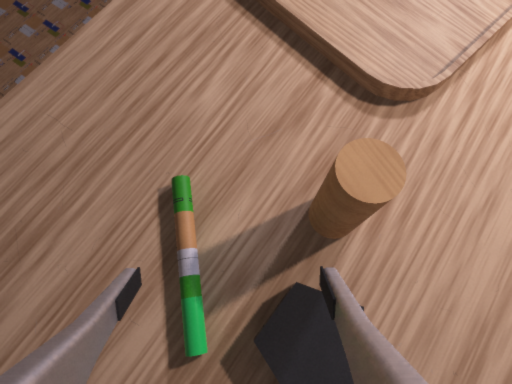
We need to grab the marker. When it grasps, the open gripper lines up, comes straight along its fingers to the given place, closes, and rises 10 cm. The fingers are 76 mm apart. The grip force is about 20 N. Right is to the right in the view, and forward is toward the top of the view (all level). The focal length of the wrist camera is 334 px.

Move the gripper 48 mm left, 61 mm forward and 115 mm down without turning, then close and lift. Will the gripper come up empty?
Yes.

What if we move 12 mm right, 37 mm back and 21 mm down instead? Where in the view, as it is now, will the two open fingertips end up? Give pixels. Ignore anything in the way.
(172, 365) and (342, 364)

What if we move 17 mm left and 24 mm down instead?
(122, 280) and (275, 279)
